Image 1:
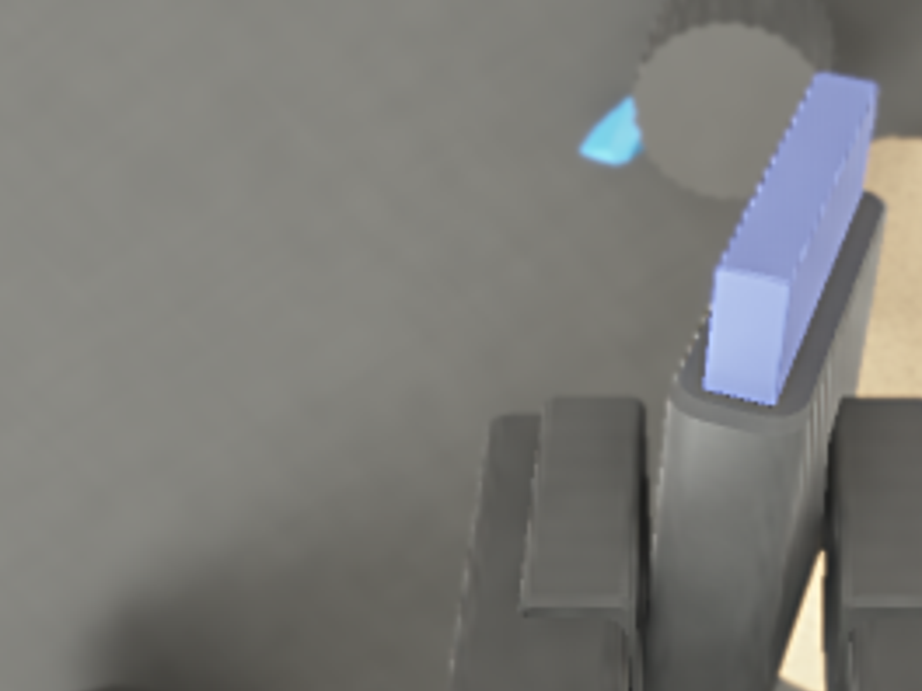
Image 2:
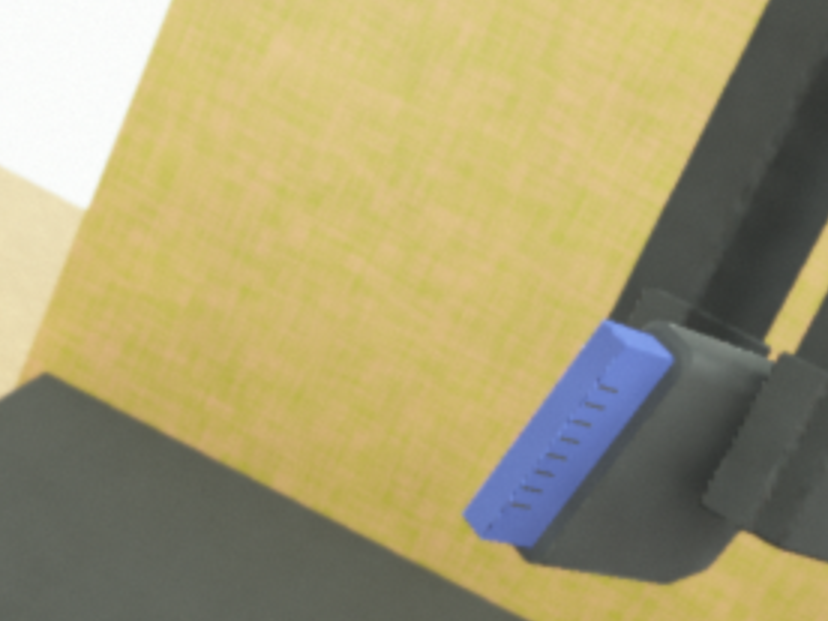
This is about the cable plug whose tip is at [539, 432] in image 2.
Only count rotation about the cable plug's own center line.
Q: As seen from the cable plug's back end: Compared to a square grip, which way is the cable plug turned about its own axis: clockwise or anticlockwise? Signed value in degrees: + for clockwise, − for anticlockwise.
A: -15
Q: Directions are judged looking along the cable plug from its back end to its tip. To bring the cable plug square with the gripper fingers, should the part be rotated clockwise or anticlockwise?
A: clockwise
